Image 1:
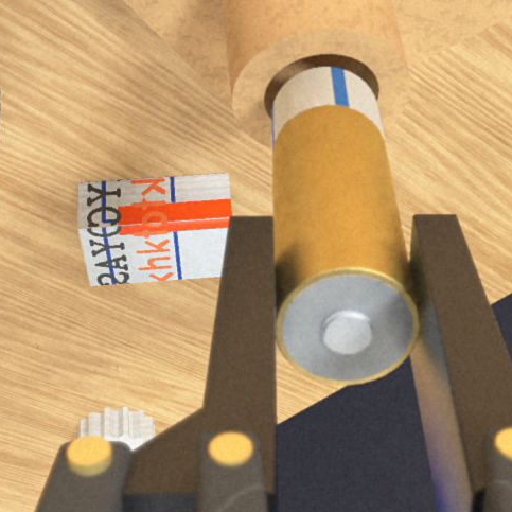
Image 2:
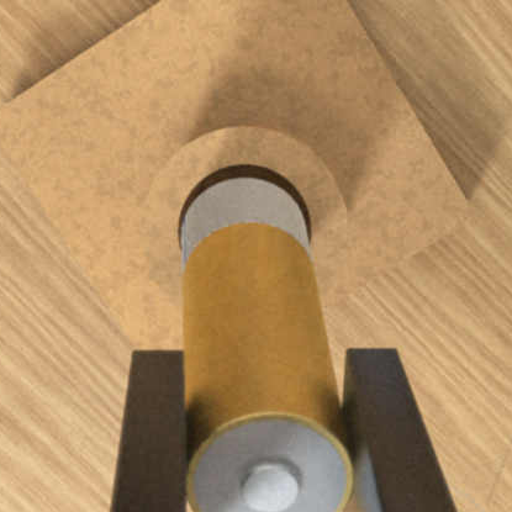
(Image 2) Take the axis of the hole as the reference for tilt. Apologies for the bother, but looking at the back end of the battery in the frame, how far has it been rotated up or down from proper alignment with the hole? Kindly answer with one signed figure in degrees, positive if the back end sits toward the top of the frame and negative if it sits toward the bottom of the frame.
-20.7°
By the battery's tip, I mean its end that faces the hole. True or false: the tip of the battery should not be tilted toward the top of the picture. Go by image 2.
True
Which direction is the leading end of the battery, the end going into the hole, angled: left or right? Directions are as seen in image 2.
left
